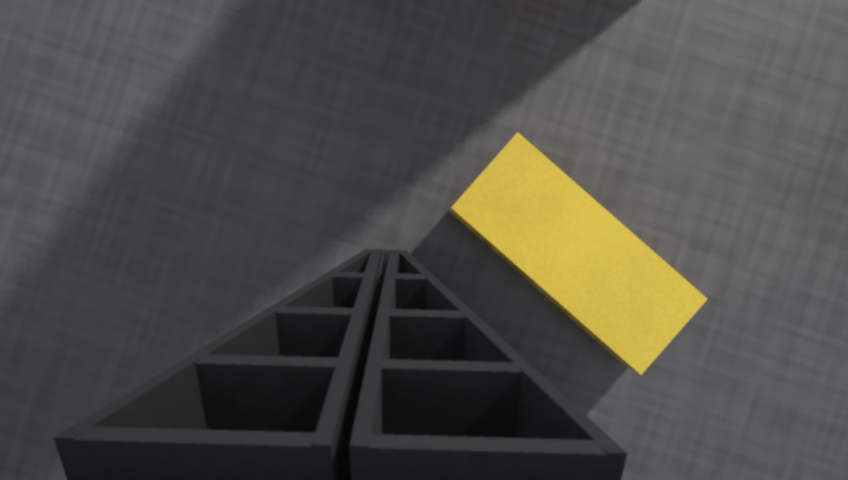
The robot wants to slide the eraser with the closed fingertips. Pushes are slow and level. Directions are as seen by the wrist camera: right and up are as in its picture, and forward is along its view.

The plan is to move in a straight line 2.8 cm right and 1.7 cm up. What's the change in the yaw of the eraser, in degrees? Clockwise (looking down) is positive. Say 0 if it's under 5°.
28

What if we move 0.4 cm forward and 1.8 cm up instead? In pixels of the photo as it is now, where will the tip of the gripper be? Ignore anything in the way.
(387, 205)

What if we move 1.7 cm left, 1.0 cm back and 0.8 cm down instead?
(298, 327)

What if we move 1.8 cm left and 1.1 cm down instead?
(303, 338)

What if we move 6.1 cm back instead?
(352, 325)
